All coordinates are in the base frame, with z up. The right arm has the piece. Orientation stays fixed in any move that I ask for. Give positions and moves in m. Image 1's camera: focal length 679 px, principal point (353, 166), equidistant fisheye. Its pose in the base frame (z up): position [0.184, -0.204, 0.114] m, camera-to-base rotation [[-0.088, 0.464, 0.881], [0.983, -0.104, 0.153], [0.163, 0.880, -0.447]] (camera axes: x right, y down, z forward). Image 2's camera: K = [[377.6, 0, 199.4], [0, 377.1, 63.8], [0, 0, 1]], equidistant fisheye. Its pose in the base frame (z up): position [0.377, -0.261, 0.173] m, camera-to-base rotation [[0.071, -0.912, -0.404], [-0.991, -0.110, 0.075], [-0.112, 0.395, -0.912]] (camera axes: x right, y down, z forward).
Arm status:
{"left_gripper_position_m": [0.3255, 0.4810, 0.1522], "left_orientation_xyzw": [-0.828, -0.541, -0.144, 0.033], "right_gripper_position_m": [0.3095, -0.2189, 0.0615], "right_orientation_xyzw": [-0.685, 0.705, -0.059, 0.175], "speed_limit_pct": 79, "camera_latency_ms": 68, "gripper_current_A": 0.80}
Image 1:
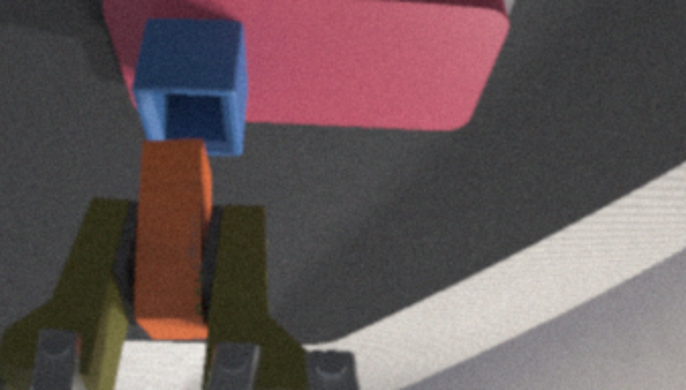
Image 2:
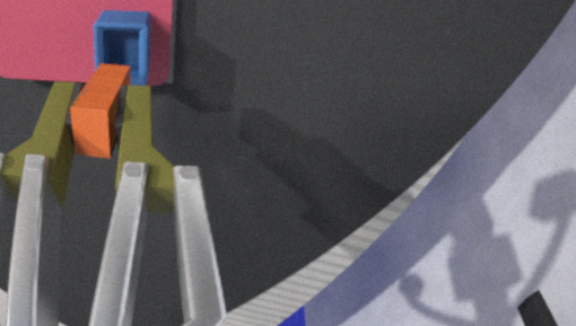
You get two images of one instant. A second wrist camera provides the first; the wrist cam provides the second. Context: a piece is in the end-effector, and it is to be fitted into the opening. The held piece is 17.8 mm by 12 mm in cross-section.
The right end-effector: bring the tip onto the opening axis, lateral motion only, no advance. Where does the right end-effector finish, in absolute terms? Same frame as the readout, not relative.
[0.3168, -0.2191, 0.0615]
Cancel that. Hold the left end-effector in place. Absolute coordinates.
[0.3255, 0.4810, 0.1522]
